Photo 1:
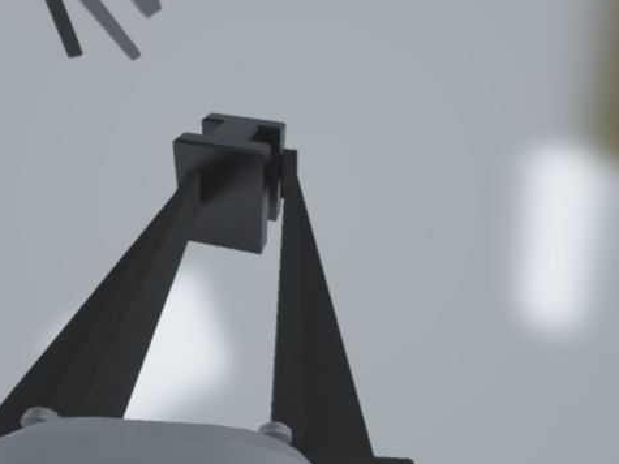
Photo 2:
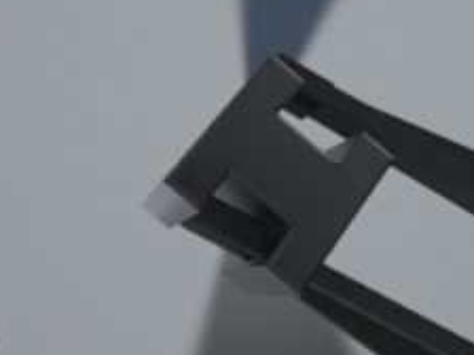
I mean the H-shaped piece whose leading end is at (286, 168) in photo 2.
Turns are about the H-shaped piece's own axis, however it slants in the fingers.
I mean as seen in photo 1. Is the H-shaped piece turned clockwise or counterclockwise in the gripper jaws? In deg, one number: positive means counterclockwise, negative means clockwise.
-12

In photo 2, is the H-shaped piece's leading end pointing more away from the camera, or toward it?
toward

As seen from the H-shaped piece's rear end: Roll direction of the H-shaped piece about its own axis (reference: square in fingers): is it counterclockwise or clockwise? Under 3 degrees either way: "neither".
counterclockwise

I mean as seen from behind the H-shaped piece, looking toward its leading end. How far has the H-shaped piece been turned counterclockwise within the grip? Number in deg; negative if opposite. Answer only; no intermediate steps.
12

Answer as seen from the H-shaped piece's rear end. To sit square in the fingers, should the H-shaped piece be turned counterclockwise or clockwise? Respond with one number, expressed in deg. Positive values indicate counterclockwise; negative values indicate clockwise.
-12
